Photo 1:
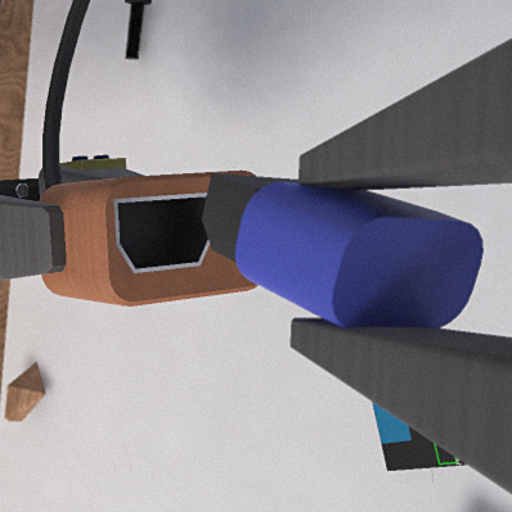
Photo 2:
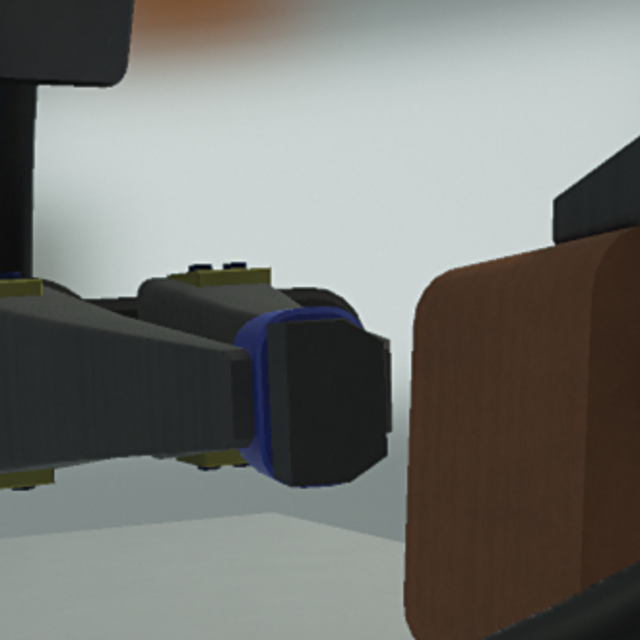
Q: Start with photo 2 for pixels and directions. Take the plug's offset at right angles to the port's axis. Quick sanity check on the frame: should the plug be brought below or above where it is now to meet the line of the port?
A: Below

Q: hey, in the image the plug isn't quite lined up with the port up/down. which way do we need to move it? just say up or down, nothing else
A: down

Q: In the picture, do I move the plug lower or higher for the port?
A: Move it lower in the picture.

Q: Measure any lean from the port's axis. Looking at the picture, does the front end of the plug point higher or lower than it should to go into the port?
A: lower

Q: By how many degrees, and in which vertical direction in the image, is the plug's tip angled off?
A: 4° down

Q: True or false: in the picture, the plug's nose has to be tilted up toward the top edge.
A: True

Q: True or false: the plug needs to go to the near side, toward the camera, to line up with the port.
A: False

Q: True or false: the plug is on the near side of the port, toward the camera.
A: True

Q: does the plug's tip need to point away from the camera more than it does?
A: yes

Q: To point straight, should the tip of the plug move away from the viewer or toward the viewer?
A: away
